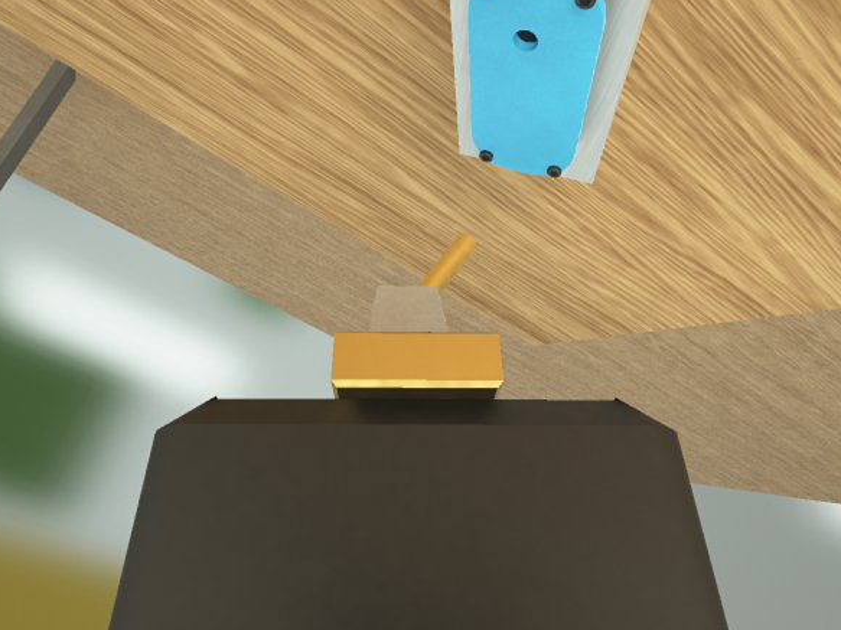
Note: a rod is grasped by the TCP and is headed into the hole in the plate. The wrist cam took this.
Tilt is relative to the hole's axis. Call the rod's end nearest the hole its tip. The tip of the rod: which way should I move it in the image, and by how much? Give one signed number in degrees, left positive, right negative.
15°
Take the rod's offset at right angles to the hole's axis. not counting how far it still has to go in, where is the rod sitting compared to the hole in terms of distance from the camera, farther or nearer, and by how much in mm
nearer, 1.1 mm
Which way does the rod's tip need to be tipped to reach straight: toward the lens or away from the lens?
Toward the lens, by 11°.
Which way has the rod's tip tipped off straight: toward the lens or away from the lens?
Away from the lens, by 11°.
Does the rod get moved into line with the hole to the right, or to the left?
left
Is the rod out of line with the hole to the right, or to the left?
right
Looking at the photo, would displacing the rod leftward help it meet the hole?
Yes
